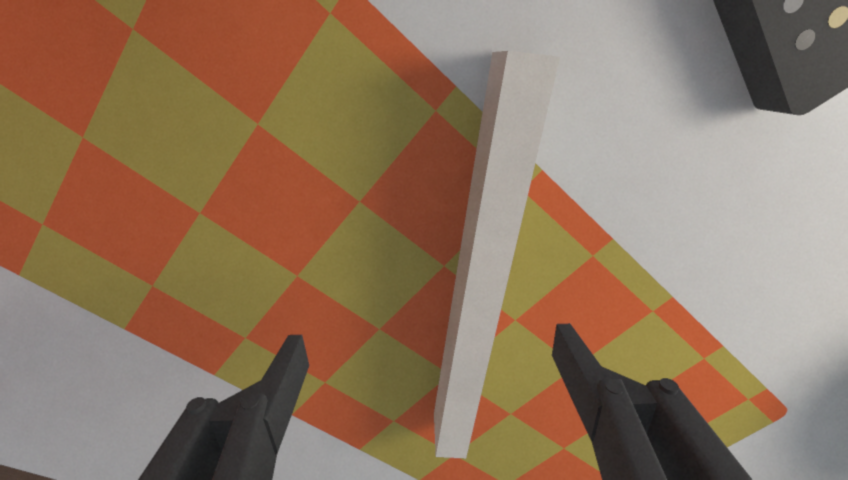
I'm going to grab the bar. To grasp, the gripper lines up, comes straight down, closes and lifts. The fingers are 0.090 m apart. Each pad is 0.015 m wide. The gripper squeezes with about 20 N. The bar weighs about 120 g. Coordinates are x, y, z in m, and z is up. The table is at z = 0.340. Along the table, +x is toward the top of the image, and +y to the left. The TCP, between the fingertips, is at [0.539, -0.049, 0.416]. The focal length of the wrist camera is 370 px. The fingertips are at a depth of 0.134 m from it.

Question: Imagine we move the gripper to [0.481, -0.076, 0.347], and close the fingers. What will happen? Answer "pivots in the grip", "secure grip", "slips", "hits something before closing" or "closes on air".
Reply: secure grip
